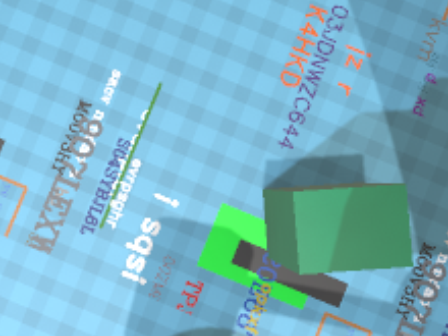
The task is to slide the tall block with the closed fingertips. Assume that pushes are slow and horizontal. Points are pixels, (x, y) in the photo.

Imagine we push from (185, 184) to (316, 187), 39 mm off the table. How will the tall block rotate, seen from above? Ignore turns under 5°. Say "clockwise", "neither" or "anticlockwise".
clockwise
